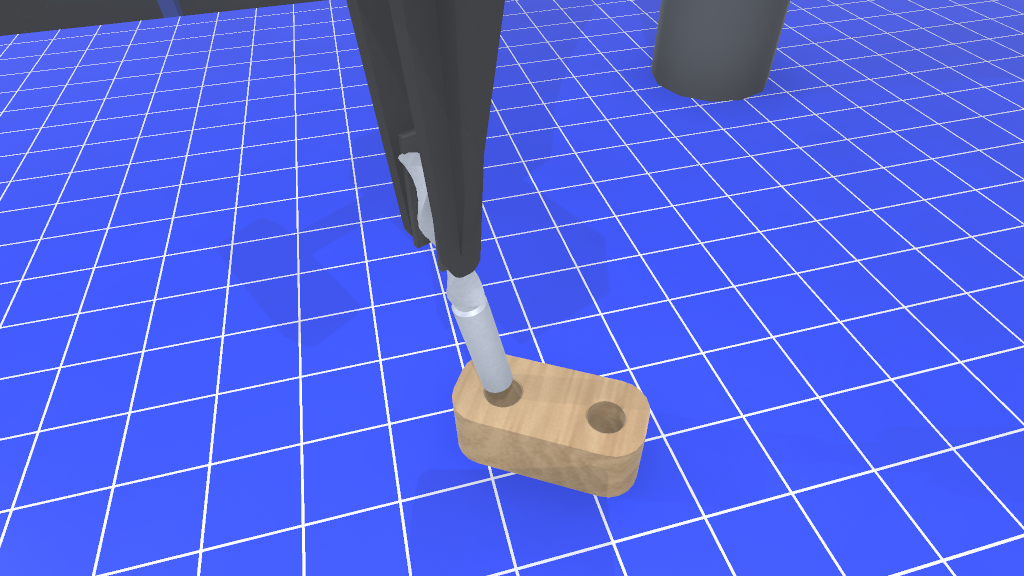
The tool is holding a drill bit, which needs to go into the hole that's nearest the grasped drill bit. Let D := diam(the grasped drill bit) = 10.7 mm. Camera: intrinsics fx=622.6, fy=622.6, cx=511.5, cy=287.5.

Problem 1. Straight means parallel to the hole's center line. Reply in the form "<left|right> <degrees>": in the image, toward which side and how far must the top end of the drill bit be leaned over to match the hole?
right 10
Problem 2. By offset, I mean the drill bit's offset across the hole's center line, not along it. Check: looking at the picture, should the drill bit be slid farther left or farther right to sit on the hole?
Farther right
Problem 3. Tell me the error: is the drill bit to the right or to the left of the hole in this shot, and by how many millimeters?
To the left, 2 millimeters
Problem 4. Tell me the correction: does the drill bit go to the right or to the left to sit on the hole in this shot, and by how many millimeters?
To the right, 2 millimeters
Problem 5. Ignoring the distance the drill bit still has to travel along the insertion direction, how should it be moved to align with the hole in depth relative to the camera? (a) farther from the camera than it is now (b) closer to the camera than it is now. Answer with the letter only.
b
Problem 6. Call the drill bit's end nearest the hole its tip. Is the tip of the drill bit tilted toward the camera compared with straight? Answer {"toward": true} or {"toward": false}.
{"toward": false}
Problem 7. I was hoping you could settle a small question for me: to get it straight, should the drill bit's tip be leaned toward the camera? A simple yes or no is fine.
Yes
